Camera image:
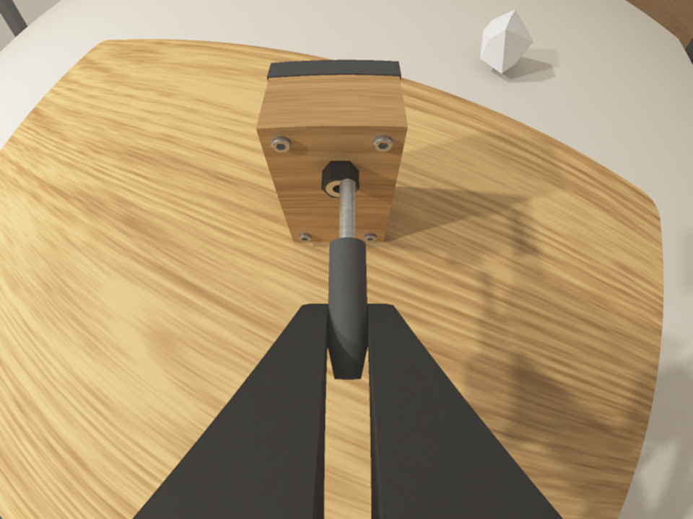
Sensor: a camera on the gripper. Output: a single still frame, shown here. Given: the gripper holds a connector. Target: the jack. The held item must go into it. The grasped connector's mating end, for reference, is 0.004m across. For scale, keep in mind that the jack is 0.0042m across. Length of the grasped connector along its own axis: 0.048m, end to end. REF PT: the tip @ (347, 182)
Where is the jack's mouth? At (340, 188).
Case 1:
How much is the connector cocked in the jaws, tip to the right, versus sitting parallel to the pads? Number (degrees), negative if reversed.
0
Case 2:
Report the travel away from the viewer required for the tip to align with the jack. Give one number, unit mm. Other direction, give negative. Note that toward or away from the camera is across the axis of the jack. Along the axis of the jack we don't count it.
5.1
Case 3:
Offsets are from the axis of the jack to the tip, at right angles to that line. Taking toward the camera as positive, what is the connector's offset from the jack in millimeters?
5.1 mm
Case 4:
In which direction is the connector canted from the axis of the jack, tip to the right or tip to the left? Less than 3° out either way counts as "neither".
neither
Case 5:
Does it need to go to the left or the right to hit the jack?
left
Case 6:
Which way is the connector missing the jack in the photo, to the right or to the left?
It's missing it to the right.
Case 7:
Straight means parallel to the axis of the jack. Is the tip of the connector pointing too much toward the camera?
No
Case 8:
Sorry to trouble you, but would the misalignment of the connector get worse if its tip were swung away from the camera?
Yes
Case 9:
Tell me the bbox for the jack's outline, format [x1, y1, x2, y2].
[332, 184, 347, 193]
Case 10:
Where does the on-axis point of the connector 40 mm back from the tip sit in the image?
(347, 342)
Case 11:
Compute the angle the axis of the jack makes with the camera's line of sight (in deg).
56°
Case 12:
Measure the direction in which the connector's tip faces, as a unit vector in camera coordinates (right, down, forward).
[0.00, -0.91, 0.41]
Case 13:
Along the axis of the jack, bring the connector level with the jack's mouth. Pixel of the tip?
(347, 177)
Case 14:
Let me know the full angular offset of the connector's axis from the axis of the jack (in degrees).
2°
